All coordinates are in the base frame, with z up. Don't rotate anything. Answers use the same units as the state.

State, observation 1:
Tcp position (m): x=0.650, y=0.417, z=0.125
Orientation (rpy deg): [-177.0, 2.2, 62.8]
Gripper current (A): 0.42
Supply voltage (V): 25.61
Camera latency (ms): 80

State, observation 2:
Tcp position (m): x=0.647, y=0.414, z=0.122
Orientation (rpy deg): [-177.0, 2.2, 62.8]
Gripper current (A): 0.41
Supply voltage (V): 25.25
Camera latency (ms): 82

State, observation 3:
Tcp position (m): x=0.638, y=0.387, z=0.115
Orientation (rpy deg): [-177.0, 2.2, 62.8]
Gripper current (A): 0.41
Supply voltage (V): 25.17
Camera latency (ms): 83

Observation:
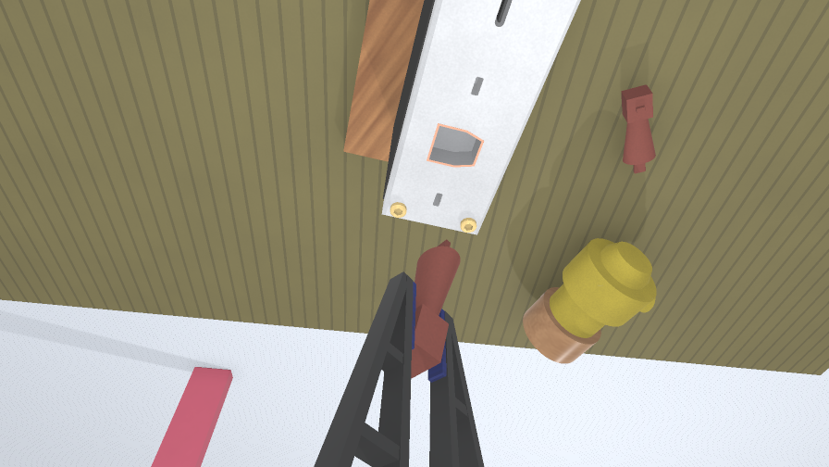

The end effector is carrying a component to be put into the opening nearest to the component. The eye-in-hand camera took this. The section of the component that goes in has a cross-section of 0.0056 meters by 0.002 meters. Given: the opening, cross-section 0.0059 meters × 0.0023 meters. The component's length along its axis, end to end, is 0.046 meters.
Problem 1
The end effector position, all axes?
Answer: x=0.638, y=0.387, z=0.115

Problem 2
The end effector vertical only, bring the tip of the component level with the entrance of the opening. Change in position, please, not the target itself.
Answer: x=0.000, y=0.000, z=-0.030

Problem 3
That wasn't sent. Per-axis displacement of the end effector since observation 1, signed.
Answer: x=-0.012, y=-0.030, z=-0.010
